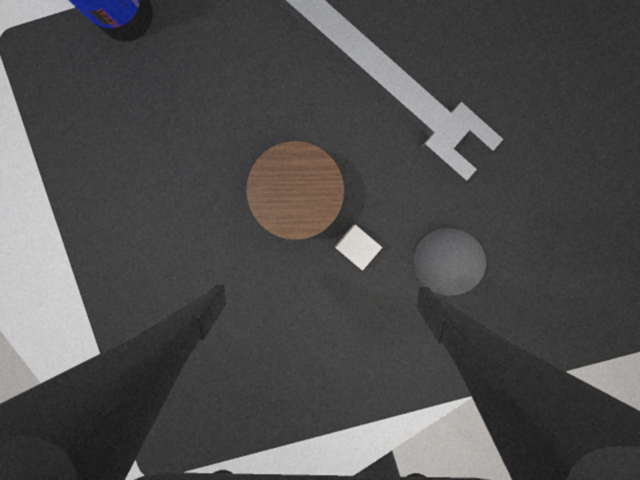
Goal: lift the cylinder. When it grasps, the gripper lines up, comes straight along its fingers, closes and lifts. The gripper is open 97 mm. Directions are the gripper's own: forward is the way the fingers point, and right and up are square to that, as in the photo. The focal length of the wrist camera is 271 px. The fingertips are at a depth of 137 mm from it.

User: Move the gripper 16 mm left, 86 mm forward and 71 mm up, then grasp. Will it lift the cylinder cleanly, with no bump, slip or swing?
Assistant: No.
